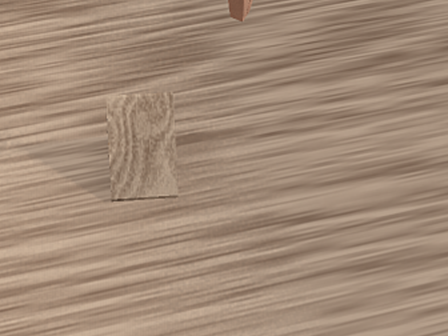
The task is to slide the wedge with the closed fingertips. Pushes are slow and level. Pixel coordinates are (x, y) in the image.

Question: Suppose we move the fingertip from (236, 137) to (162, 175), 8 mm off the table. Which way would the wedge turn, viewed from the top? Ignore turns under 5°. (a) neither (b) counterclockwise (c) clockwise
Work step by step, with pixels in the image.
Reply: In the image, it goes mostly left.
The center of mass is at (141, 143). Projected to the push's height, it's at (141, 150).
The push's line passes below the center of mass.
Pushing left, below the center of mass, turns it clockwise.
Answer: c
